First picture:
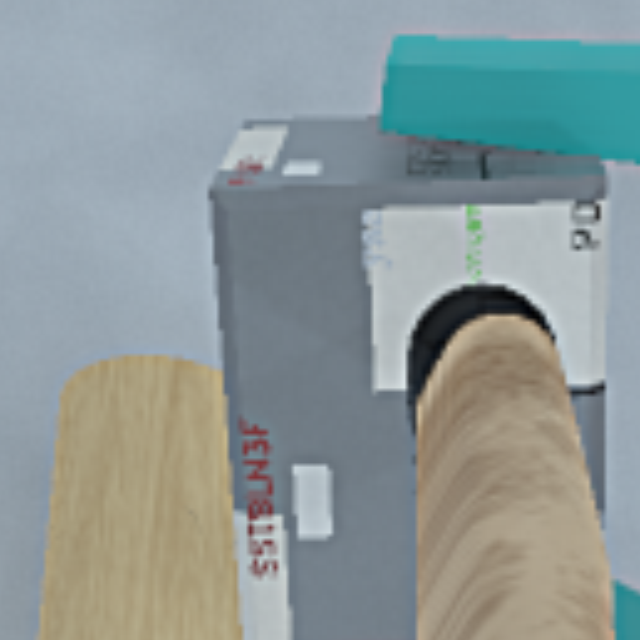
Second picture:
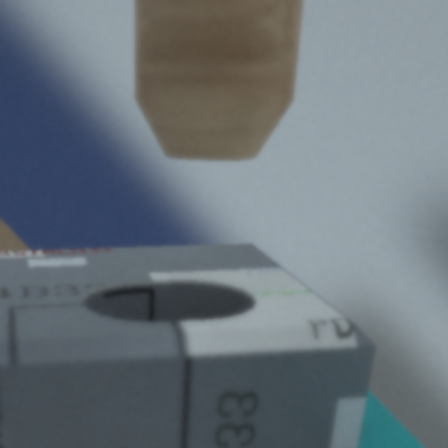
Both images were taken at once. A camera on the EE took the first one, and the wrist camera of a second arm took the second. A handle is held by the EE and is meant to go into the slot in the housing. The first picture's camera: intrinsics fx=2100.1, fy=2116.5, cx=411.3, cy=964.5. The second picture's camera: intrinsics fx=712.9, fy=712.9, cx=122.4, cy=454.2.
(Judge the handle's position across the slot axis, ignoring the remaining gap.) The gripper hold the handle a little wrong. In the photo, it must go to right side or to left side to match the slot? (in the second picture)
Left side
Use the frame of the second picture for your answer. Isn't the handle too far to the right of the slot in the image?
Yes
